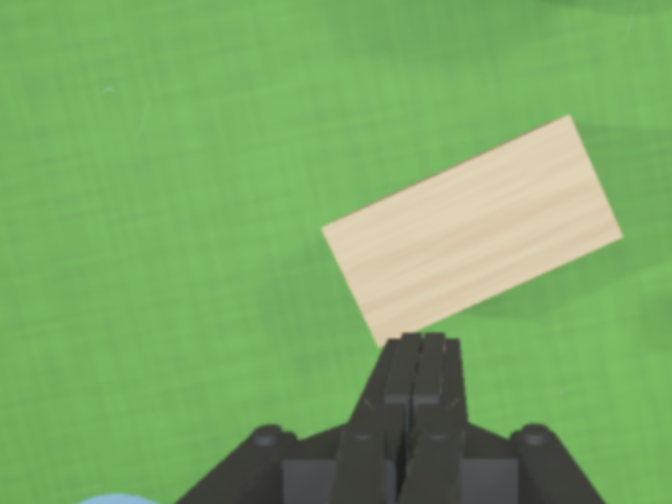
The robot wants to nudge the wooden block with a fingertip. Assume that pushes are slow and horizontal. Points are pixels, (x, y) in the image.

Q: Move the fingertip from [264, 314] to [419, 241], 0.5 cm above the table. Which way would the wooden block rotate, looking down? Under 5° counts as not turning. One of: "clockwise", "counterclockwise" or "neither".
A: neither
